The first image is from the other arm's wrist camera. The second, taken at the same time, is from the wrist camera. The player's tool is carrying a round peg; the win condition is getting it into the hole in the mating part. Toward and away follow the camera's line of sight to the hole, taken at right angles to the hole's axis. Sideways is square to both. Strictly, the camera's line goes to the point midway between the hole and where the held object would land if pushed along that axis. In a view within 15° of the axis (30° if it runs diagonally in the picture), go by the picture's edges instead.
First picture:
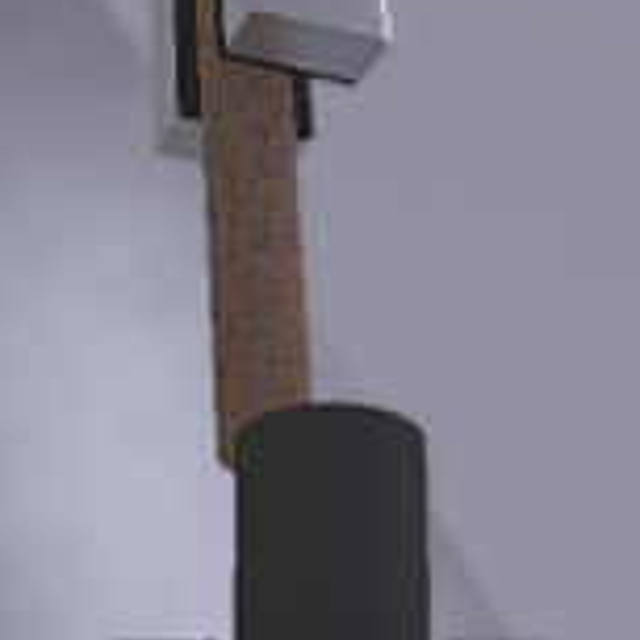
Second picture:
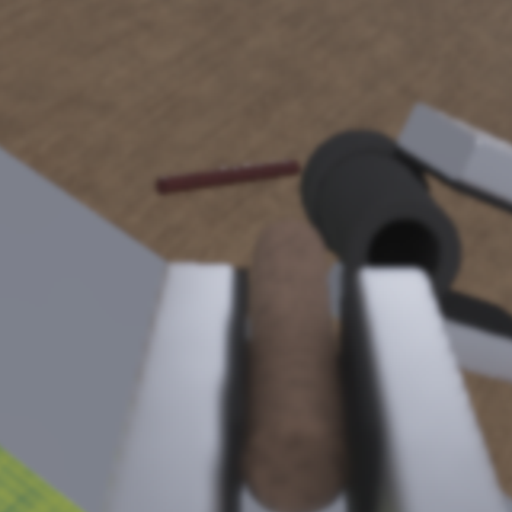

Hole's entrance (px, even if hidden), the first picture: (331, 437)
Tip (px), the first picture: (267, 464)
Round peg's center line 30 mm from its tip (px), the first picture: (249, 146)
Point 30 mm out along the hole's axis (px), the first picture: (328, 82)
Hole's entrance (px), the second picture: (404, 255)
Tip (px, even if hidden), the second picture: (289, 251)
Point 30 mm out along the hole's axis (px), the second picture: (455, 334)
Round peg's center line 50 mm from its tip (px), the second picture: (294, 424)
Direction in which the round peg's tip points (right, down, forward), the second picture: [-0.01, -0.35, 0.94]
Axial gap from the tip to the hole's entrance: 2.8 mm
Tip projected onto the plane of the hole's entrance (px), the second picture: (287, 245)
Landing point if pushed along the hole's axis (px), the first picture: (266, 498)
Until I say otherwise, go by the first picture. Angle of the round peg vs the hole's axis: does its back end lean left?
Yes
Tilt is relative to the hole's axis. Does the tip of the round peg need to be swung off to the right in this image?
No.
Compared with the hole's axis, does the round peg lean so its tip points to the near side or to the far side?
Near side
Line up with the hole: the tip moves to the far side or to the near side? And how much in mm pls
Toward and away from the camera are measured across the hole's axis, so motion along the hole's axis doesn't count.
Near side, 12.5 mm
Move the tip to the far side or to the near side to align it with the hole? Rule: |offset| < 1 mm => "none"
Near side
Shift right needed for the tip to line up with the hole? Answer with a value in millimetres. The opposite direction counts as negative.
4.7
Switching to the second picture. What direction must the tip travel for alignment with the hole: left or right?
Right
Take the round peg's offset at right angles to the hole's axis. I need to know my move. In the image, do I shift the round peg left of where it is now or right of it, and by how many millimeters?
Right of it, 11.2 mm
